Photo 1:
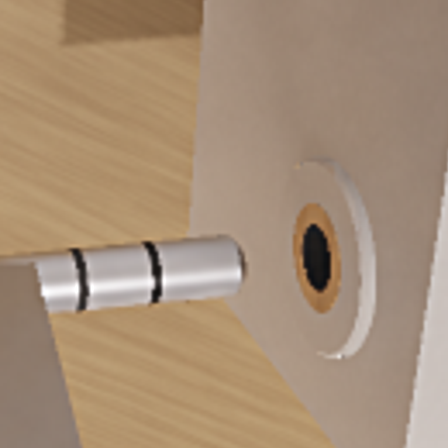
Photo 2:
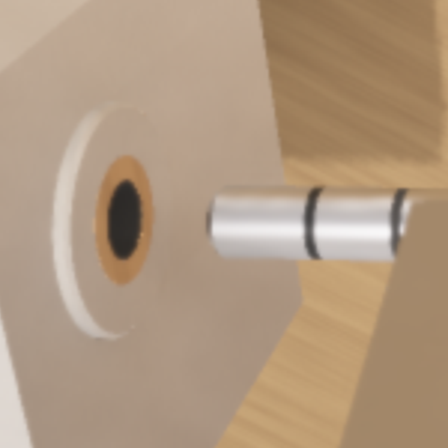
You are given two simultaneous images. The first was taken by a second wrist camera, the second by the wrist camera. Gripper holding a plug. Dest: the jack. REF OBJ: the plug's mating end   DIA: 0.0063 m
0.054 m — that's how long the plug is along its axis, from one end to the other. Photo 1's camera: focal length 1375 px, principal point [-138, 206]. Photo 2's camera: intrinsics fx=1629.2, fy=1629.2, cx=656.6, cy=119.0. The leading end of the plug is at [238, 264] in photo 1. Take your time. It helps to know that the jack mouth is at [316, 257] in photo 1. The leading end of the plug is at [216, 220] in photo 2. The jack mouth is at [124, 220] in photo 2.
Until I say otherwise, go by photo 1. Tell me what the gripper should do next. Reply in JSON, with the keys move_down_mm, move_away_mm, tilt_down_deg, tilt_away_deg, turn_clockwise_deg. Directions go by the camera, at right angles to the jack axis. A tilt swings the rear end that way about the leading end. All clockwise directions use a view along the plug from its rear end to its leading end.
{"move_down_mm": 0.1, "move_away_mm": -0.2, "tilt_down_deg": 0, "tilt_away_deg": 0, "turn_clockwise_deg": 0}
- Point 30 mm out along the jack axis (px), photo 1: [30, 284]
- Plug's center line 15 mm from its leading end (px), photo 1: [94, 278]
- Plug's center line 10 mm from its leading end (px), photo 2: [326, 223]
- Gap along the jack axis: 8 mm
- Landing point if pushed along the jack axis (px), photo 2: [125, 218]
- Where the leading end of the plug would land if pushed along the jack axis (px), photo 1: [315, 257]
